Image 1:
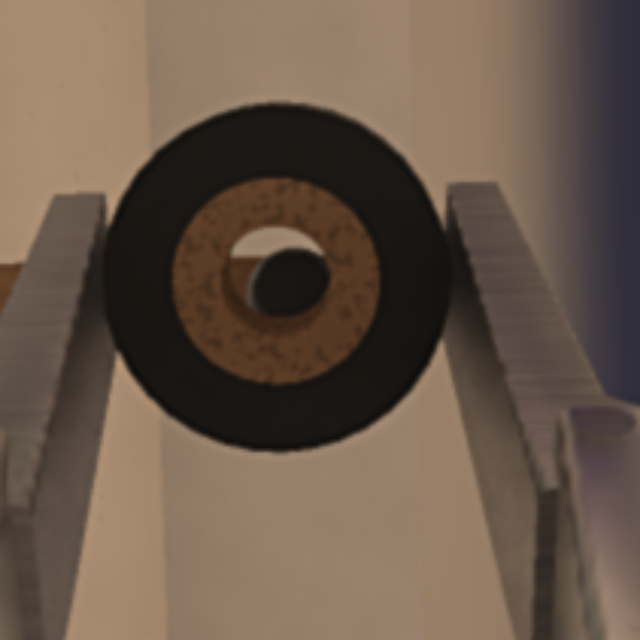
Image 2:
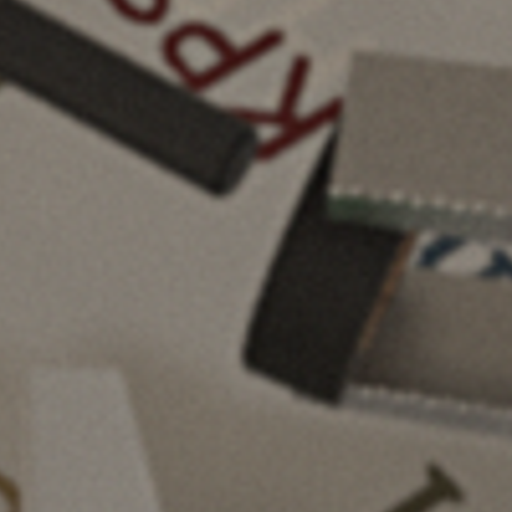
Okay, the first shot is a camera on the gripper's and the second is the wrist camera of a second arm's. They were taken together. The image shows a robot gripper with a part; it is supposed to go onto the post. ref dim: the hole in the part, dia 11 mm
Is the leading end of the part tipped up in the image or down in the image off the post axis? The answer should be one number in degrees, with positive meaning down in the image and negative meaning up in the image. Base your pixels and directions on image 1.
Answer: -9
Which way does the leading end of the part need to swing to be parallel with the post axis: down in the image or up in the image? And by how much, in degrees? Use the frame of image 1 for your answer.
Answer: down, 9 degrees
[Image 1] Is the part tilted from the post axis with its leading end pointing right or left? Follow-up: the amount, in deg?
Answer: right, 3 degrees
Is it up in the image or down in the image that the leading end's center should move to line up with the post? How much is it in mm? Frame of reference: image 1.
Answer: down, 2.4 mm
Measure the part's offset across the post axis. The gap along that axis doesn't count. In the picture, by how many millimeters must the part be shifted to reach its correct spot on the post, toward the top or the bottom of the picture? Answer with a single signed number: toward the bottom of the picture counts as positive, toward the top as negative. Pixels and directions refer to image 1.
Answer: +2.4 mm
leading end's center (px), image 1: [281, 266]
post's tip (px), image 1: [296, 290]
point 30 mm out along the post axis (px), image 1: [300, 285]
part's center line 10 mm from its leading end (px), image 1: [276, 279]
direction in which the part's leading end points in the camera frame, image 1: [0.03, -0.16, 0.99]
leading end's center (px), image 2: [300, 228]
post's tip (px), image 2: [241, 165]
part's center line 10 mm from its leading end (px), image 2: [381, 262]
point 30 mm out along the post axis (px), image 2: [469, 290]
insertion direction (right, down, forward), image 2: [-0.82, -0.50, 0.28]
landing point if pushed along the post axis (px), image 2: [229, 188]
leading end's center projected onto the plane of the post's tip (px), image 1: [281, 269]
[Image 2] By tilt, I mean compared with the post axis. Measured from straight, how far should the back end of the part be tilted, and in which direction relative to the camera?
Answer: 7°, toward the camera
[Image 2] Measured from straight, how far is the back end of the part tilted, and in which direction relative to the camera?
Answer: 7°, away from the camera
